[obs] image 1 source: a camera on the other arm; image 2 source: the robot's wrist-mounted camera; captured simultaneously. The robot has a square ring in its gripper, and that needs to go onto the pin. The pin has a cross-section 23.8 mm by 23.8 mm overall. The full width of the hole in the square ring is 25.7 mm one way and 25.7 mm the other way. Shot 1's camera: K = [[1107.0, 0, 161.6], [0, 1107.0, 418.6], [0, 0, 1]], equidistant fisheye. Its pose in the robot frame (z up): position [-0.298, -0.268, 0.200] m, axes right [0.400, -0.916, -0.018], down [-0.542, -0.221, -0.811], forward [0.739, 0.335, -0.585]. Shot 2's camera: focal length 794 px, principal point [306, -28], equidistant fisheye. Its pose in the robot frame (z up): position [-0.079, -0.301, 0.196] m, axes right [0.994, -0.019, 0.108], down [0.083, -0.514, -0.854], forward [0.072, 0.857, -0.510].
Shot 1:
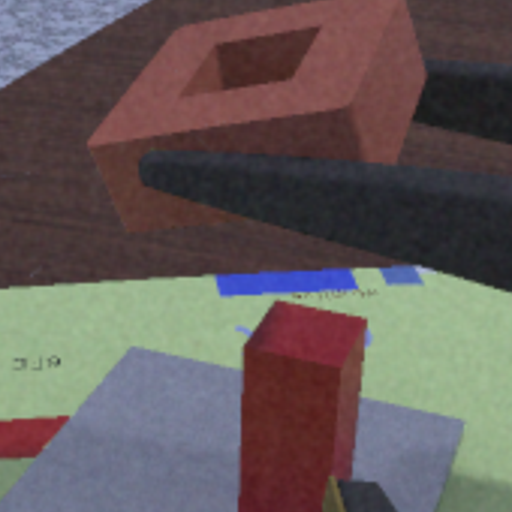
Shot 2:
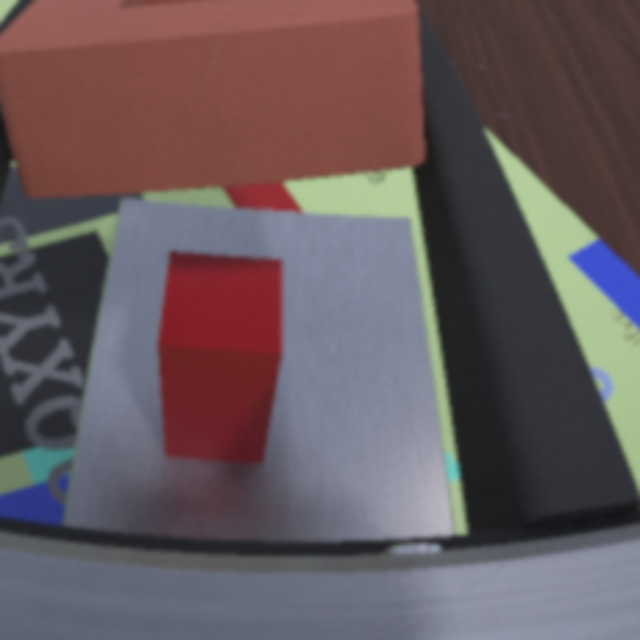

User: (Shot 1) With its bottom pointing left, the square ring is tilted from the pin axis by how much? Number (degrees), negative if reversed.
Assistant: -19
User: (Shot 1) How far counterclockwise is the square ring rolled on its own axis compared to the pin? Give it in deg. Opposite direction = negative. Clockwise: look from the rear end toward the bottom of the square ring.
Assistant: +1
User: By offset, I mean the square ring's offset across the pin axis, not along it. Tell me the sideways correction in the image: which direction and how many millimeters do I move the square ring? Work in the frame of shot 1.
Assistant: Right, 7 mm
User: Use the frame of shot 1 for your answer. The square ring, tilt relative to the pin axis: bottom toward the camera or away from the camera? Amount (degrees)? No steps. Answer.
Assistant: Away, 6°
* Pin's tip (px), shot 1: [306, 332]
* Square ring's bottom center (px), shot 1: [282, 148]
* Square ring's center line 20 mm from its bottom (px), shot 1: [253, 68]
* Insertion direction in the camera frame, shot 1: [0.02, 0.81, 0.59]
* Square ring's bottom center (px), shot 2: [227, 103]
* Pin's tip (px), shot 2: [222, 300]
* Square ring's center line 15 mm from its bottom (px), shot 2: [216, 18]
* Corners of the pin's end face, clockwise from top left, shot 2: [169, 250], [282, 258], [282, 353], [157, 344]
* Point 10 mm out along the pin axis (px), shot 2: [224, 270]
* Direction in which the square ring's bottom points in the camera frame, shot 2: [0.09, 0.96, 0.25]
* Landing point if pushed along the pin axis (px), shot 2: [218, 271]
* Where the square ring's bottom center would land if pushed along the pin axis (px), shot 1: [275, 328]
